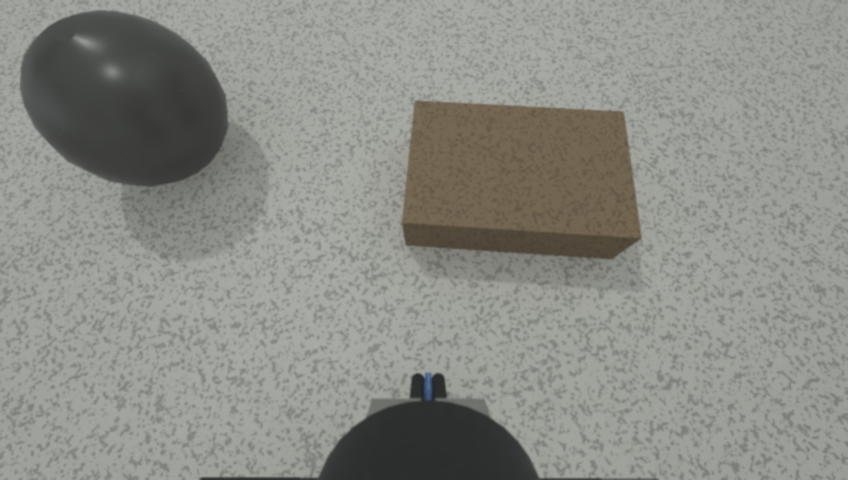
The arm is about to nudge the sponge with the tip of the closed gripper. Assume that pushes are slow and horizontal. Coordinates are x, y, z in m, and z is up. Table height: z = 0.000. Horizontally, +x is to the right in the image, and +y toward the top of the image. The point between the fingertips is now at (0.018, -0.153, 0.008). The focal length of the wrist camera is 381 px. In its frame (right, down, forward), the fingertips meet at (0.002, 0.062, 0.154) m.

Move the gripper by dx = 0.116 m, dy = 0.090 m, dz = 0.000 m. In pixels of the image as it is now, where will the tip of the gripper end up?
(665, 193)

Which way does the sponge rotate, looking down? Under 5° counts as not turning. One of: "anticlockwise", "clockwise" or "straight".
anticlockwise
